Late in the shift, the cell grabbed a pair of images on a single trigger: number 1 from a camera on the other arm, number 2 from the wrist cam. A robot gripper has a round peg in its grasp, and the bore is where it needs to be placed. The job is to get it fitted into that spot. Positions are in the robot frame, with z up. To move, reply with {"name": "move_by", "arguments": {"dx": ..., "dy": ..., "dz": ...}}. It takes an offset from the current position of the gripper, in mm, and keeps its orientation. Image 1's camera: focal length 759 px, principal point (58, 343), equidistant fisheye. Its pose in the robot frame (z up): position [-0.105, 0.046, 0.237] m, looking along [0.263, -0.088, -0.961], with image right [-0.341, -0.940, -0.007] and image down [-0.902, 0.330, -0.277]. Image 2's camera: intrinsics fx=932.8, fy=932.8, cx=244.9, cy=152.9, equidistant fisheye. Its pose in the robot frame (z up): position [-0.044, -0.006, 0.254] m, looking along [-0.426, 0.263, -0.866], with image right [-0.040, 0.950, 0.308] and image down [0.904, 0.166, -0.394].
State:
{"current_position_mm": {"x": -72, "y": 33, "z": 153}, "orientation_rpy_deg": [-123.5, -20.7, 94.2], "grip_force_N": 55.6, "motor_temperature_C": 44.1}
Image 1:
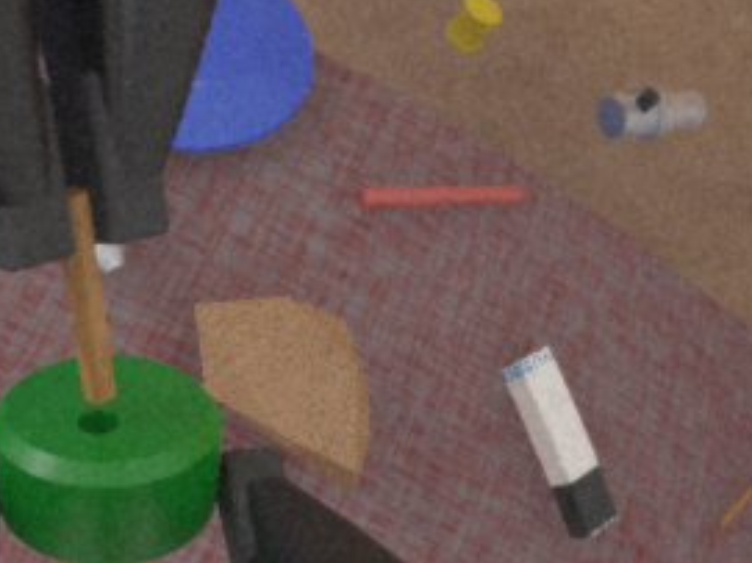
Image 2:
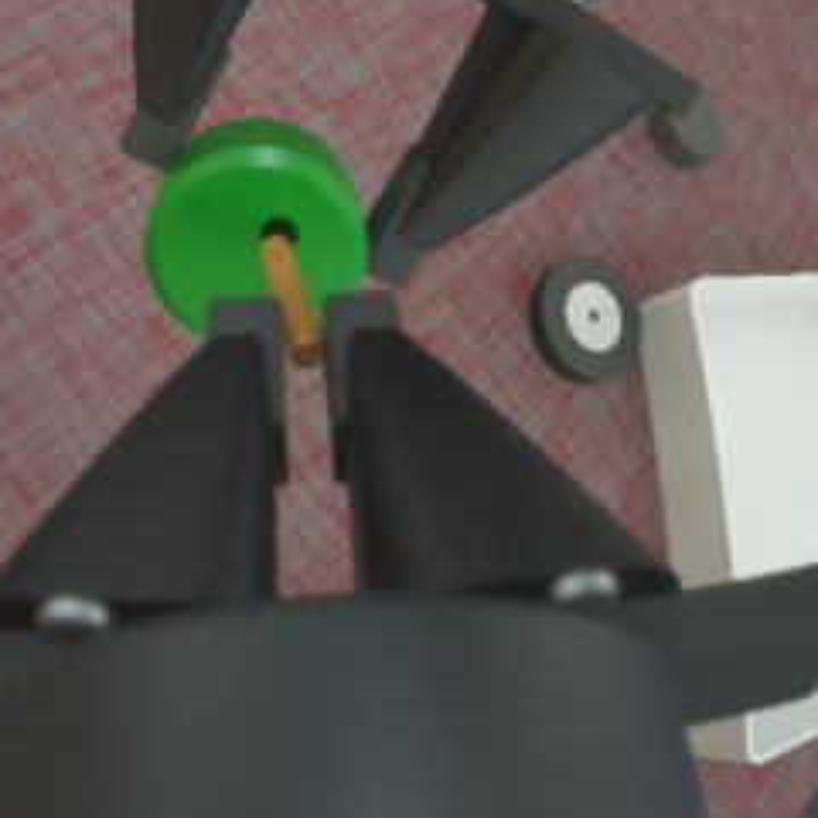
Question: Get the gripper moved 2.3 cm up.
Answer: {"name": "move_by", "arguments": {"dx": 0, "dy": 0, "dz": 23}}
